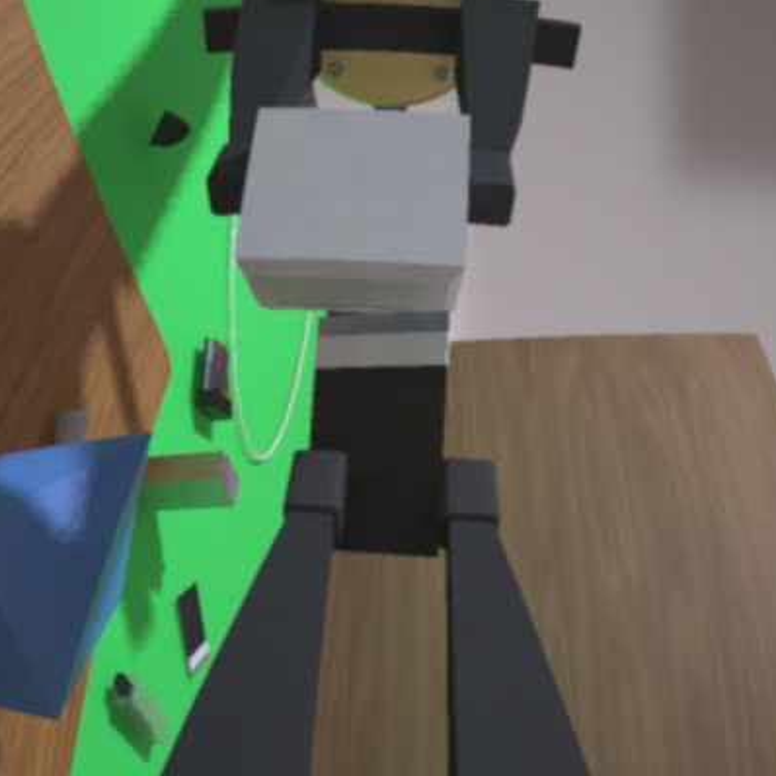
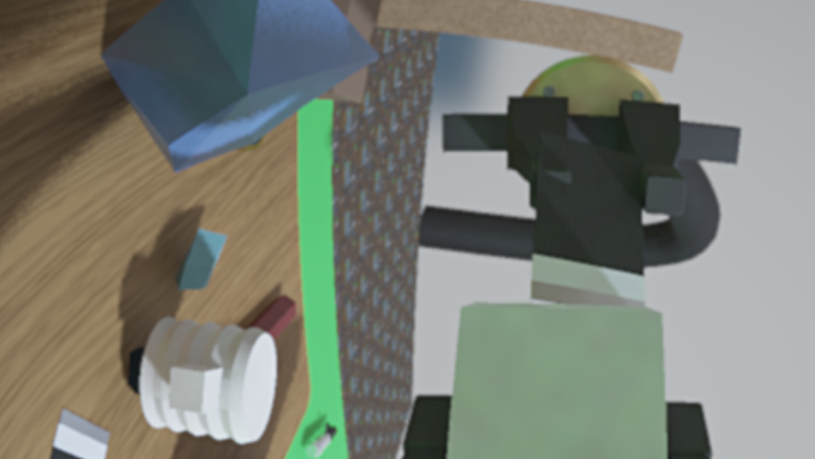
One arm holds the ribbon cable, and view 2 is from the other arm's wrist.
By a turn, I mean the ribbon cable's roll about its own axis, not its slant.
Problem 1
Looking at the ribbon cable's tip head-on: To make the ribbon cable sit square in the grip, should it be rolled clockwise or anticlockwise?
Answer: anticlockwise

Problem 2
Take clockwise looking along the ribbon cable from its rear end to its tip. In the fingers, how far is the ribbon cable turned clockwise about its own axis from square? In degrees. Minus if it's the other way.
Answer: -19
